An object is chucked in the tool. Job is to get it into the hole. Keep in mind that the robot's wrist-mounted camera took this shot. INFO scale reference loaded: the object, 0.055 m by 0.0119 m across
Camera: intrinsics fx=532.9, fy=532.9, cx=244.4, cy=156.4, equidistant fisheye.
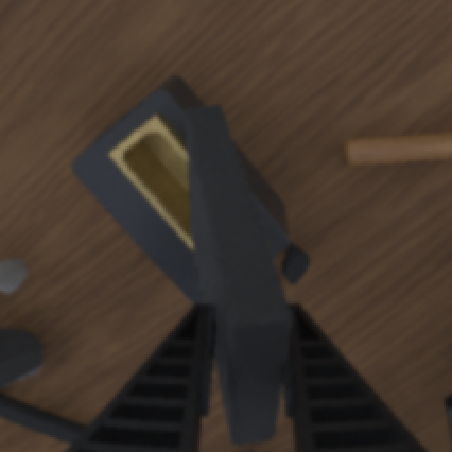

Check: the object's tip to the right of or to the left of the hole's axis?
Right
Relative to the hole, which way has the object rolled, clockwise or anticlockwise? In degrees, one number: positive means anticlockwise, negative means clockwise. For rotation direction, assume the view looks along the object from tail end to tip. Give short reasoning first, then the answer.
Across its tip, its midline runs from [190, 176] to [219, 173]
Matched to the hole, that would run from [194, 183] to [216, 166]
So it's rolled about 38° clockwise
Answer: -38
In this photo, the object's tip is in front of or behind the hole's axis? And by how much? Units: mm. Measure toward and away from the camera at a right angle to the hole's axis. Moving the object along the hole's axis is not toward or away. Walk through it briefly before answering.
Tip at [205, 175], hole at [190, 204]
Gap along the axis ≈ 8.2 mm
Pushed straight in, it lands at [207, 167]
Its miss has a component of 40.7 px toward the viewer
Scale that way ≈ 2.54 px/mm
Offset = 40.7 / 2.54 = 16.0 mm
Answer: 16.0 mm in front
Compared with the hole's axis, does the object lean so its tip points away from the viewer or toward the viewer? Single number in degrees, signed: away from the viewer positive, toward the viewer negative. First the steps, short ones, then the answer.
Tip at [205, 175]
50 mm back along its center line: [229, 280]
If it were straight, that would be at [186, 241]
The difference has a component of 30.8 px away from the viewer
At about 3.25 px/mm, that's 30.8 / 3.25 = 9.5 mm
Its tail end leans asin(9.5 / 50) = 11° that way, so its tip points toward the viewer
Answer: -11
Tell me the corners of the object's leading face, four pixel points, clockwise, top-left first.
[188, 108], [219, 106], [219, 231], [193, 234]
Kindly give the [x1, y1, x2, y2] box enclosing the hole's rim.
[124, 134, 253, 268]
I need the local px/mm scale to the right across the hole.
2.7
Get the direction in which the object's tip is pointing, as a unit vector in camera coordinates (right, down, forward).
[-0.19, -0.55, 0.81]
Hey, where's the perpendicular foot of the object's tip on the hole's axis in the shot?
[187, 213]
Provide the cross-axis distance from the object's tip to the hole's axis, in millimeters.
16.2
